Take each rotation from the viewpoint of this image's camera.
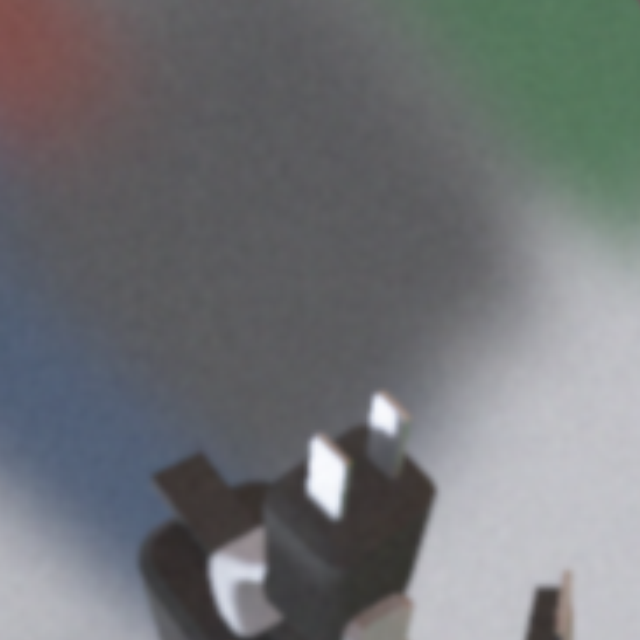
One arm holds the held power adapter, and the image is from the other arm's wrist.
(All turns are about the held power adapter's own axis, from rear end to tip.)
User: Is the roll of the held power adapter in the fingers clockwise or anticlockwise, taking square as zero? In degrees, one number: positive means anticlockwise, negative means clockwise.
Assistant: 8
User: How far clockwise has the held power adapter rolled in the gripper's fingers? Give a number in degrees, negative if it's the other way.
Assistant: -8
